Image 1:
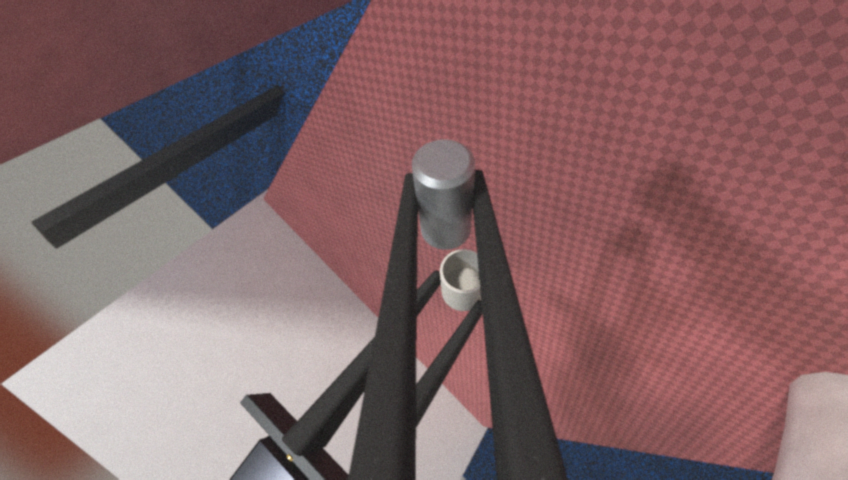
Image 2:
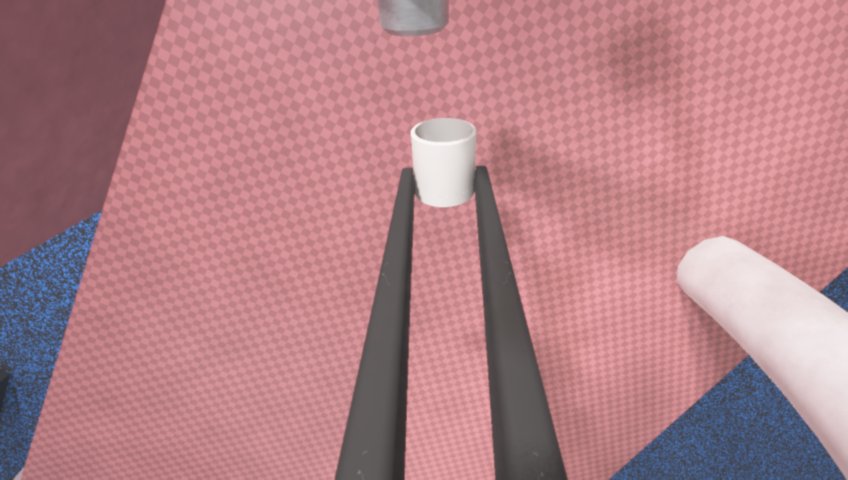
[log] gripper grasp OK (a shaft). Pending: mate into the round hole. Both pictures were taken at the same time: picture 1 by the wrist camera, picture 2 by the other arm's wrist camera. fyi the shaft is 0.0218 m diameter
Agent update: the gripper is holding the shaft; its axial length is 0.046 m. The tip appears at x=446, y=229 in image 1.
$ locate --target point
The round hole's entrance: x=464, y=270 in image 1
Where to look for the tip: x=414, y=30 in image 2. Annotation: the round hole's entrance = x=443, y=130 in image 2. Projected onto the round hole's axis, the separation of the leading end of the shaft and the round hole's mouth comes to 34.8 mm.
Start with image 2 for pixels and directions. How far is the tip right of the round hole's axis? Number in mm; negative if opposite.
-9
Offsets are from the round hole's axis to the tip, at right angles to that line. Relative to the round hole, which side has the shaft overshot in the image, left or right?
Left
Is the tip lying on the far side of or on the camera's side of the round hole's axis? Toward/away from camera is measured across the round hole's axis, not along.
camera's side
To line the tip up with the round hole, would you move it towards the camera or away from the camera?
away
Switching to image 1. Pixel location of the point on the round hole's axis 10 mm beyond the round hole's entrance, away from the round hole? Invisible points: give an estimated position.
x=464, y=261
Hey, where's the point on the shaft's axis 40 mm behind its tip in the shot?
x=443, y=171
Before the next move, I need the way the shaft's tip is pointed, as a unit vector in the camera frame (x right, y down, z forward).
[0.07, 0.49, 0.87]
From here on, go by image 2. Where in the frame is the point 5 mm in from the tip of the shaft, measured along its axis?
x=413, y=12
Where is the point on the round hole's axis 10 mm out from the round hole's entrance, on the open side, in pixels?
x=443, y=103
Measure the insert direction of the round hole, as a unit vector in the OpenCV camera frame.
[0.05, 0.79, 0.61]
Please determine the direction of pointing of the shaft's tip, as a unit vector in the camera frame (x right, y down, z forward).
[0.05, 0.79, 0.61]
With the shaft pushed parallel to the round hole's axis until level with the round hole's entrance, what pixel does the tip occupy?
x=420, y=133
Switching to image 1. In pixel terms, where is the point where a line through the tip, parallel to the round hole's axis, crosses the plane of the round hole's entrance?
x=447, y=264
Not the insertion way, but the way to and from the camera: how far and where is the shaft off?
3 mm too far from the camera
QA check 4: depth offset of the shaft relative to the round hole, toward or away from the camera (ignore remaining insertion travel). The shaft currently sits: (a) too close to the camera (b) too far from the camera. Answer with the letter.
b
